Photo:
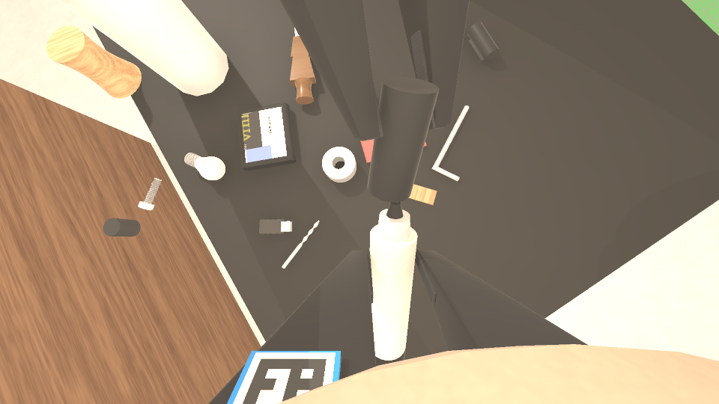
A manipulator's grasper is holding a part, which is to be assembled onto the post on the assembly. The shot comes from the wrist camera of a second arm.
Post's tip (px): (395, 202)
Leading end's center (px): (389, 189)
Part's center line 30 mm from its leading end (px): (405, 110)
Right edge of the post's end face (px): (400, 202)
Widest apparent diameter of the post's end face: 10 px
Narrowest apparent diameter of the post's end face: 4 px
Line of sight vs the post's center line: 65°
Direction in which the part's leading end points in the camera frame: [-0.10, 0.78, 0.62]
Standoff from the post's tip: 6 mm
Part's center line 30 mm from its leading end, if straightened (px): (393, 105)
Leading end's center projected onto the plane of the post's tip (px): (388, 203)
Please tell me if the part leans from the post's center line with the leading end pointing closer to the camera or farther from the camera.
Farther
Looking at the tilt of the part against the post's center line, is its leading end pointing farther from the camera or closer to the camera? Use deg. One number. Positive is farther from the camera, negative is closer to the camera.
12
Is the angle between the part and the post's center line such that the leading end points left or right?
Left
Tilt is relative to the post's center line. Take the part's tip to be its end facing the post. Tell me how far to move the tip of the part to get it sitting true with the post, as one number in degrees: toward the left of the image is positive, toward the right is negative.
-7°
